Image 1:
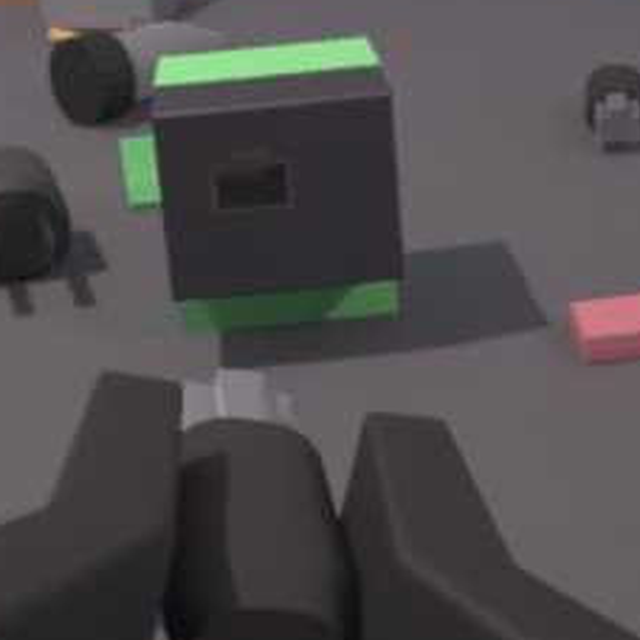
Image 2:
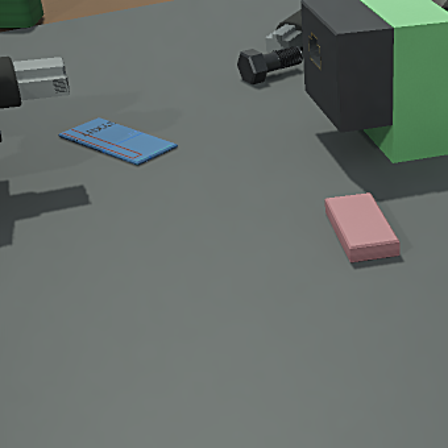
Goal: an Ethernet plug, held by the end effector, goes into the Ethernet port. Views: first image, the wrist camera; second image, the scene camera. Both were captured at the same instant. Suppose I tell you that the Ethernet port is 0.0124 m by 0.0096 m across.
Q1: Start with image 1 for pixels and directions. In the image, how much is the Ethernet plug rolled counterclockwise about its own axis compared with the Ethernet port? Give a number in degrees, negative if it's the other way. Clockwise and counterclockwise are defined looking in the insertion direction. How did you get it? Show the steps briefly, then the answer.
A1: Across its leading end, its midline runs from (179, 406) to (283, 420)
Matched to the Ethernet port, that would run from (179, 419) to (283, 407)
So it's rolled about 16° clockwise
Answer: -16

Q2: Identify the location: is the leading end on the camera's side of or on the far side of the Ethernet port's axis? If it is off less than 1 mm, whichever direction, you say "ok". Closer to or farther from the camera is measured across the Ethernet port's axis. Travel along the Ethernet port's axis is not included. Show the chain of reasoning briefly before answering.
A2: Image 1: leading end at (231, 413), Ethernet port at (251, 187)
Image 2: leading end at (65, 75), Ethernet port at (314, 52)
Let g be the gap along the axis, d the offset away from image 1's camera, and s the offset to the right in image 1
s ≈ -4.0 mm
In image 1 it looks 25.3 mm out along the axis: 0.3 g + 0.95 d + 0.03 s = 25.3
In image 2 it looks 81.2 mm out along the axis: 0.96 g + 0.1 d - 0.25 s = 81.2
Solving: g = 83.5 mm, d = 0.4 mm
Answer: ok

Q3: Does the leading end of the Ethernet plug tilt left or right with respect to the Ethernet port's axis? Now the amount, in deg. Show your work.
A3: Leading end at (231, 413)
30 mm back along its center line: (252, 551)
If it were straight, that would be at (234, 559)
The difference has a component of 18.2 px right
At about 11.1 px/mm, that's 18.2 / 11.1 = 1.6 mm
Its back end leans asin(1.6 / 30) = 3° that way, so its leading end points left
Answer: left, 3 deg

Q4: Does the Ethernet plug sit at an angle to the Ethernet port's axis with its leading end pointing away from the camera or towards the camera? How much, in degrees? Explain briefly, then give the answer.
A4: Leading end at (231, 413)
30 mm back along its center line: (252, 551)
If it were straight, that would be at (234, 559)
The difference has a component of 6.5 px towards the camera
At about 8.91 px/mm, that's 6.5 / 8.91 = 0.7 mm
Its back end leans asin(0.7 / 30) = 1° that way, so its leading end points away from the camera
Answer: away, 1 deg

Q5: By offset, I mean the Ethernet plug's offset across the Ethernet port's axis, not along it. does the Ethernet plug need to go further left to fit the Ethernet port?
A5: no

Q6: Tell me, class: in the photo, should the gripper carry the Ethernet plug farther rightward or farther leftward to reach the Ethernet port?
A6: It should carry it farther rightward.
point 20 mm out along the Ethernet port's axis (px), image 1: (254, 226)
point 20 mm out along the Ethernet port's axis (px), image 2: (259, 59)
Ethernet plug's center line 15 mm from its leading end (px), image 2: (16, 81)
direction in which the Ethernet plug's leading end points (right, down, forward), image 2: [0.90, -0.22, 0.39]
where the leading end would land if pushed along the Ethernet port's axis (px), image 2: (311, 49)
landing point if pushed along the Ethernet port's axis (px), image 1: (227, 188)

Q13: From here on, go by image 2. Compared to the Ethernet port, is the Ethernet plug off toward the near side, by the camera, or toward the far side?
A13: Toward the far side, 3.7 mm.

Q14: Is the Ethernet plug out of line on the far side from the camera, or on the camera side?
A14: On the far side from the camera, 3.7 mm.

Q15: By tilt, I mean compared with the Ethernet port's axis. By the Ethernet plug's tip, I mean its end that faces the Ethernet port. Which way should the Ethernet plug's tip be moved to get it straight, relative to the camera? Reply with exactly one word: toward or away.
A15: toward
